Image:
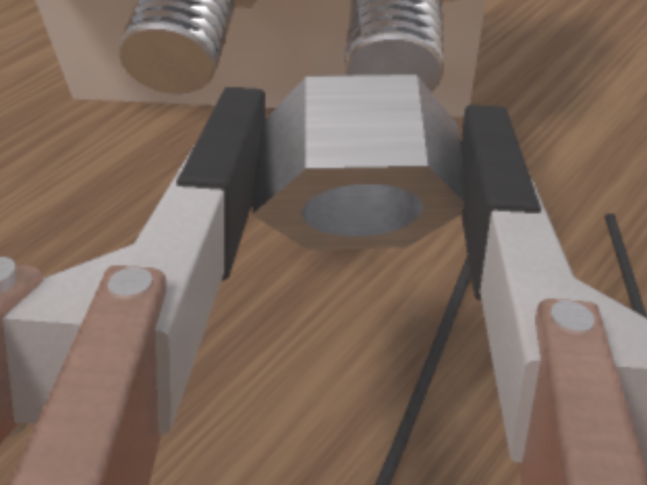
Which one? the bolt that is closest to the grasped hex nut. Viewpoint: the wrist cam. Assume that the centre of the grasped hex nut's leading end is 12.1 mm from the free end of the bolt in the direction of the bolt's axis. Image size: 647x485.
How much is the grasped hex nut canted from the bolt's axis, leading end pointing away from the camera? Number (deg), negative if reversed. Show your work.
If it were straight, the grasped hex nut would be seen about 50° from end-on
It's seen about 59° from end-on
Its back end leans 59 - 50 = 9° away from the camera, so its leading end points toward the camera
Final answer: -9

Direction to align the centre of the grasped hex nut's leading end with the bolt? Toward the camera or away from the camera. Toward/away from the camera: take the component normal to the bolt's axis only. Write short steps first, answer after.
Leading end at [357, 124], bolt at [394, 72]
Gap along the axis ≈ 12.1 mm
Pushed straight on, it lands at [361, 76]
Its miss has a component of 5.9 px away from the camera
Scale that way ≈ 3.56 px/mm
Offset = 5.9 / 3.56 = 1.7 mm
Final answer: Toward

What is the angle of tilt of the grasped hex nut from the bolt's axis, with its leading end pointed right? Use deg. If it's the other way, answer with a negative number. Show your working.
Leading end at [357, 124]
10 mm back along its center line: [360, 174]
If it were straight, that would be at [354, 169]
The difference has a component of 6.4 px right
At about 5.74 px/mm, that's 6.4 / 5.74 = 1.1 mm
Its back end leans asin(1.1 / 10) = 6° that way, so its leading end points left
Final answer: -6
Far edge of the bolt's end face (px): [391, 104]
